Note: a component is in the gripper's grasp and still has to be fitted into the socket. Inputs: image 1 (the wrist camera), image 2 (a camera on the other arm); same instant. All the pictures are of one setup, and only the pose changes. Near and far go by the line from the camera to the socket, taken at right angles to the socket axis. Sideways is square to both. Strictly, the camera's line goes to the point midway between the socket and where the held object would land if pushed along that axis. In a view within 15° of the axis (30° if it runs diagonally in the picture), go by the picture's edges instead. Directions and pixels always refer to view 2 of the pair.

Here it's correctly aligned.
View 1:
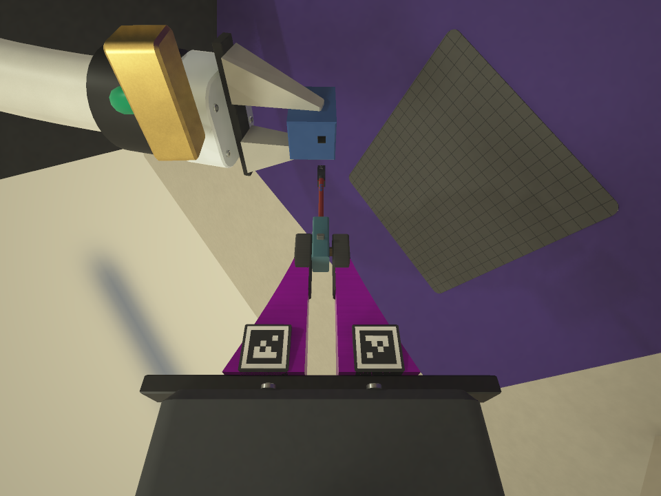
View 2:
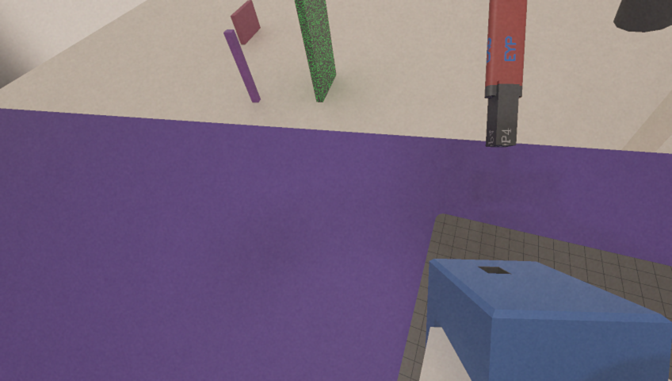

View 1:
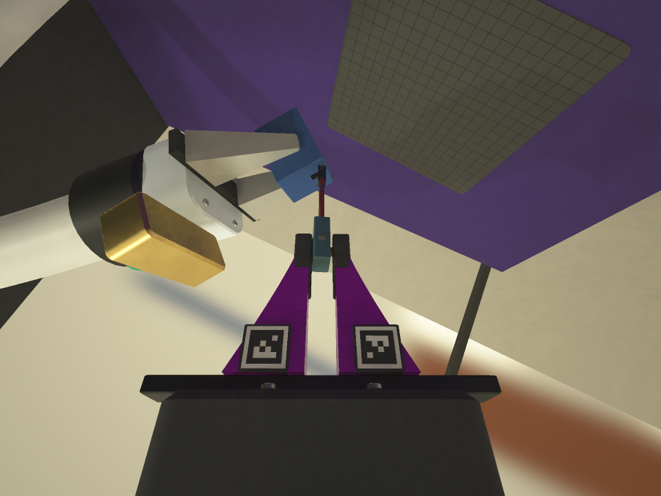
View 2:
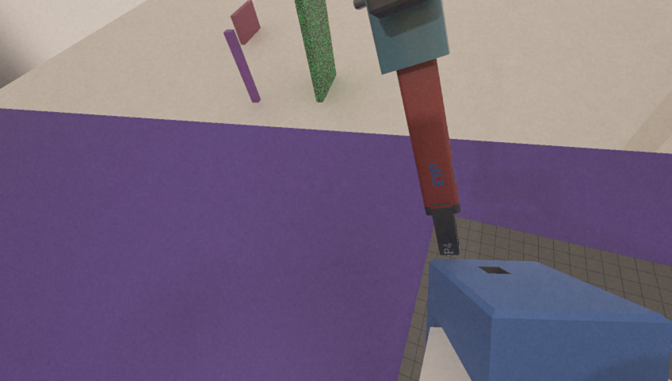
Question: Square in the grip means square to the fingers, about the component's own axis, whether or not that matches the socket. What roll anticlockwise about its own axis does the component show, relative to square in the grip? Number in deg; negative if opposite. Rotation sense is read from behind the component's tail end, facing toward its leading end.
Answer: -4

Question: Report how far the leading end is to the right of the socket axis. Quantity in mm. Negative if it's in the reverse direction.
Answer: -10
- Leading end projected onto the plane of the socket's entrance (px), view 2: (449, 261)
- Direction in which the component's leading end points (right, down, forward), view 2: [0.29, 0.90, 0.34]

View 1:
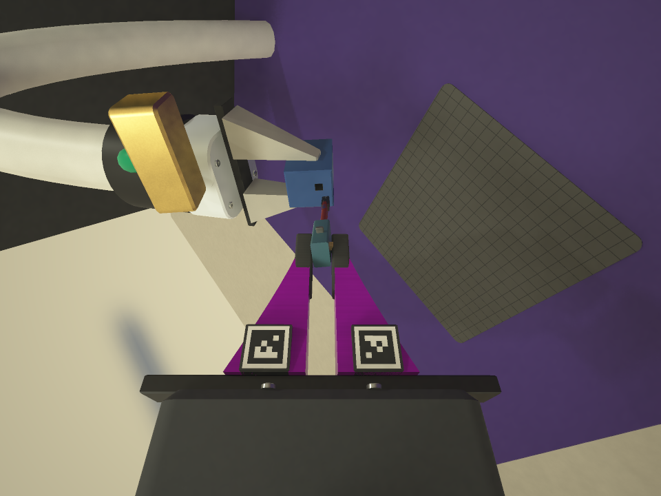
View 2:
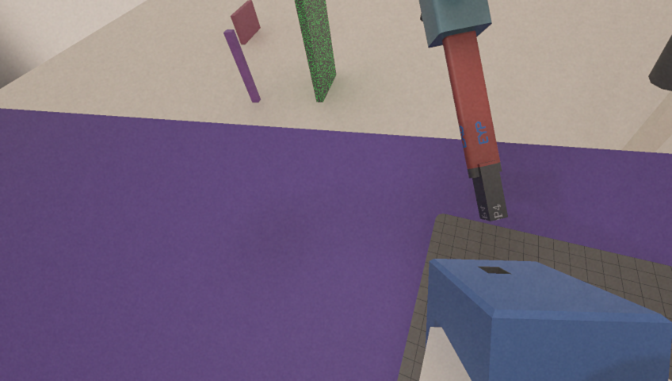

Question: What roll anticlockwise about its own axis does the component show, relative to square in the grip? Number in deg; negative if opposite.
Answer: +7

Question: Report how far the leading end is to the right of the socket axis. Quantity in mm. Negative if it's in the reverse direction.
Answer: -1
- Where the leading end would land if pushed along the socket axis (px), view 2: (491, 264)
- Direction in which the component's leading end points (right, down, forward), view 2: [0.22, 0.98, 0.05]

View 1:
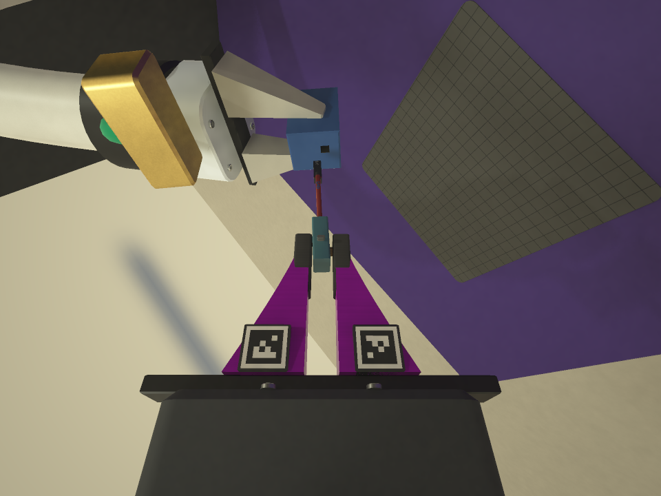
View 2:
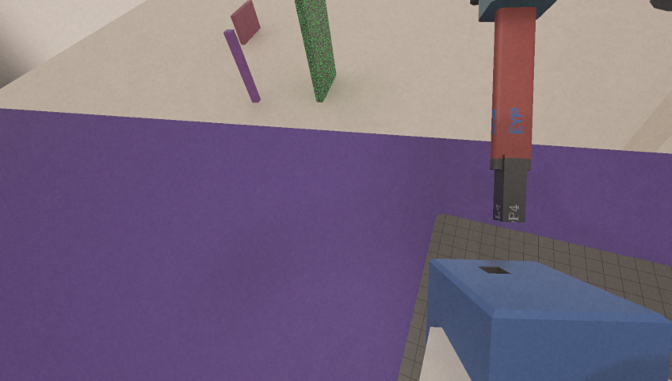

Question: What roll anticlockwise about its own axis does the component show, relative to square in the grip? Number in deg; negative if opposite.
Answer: 0

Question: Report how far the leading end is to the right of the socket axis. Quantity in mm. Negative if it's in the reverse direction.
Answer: +2
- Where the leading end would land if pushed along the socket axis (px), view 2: (505, 276)
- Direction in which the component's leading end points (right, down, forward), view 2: [-0.03, 1.00, 0.01]

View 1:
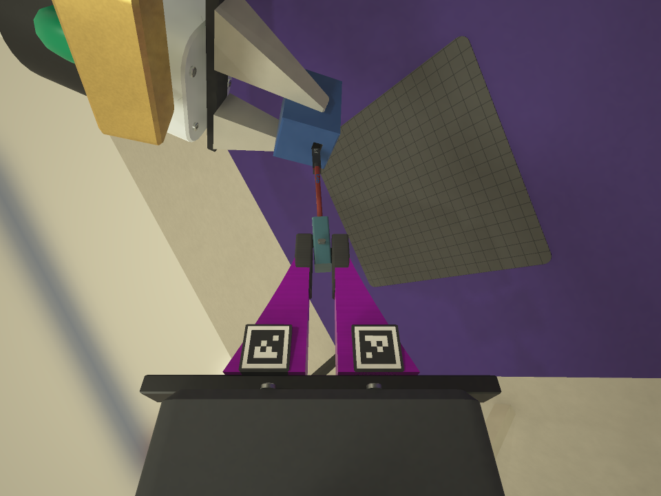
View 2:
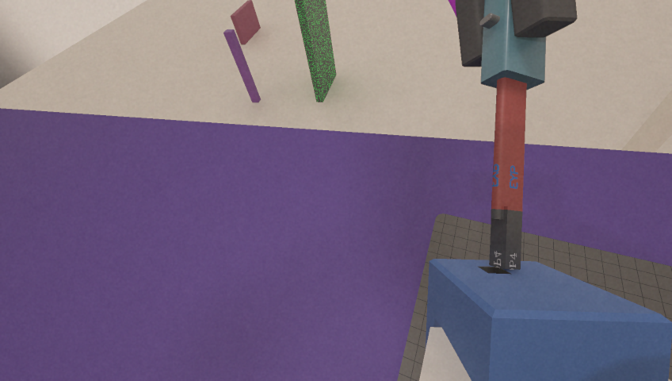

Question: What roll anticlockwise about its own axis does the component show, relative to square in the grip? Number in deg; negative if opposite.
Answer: 0

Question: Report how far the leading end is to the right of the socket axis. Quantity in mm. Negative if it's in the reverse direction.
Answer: +2
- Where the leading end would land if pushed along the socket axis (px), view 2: (504, 270)
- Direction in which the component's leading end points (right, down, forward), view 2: [-0.09, 0.99, -0.09]
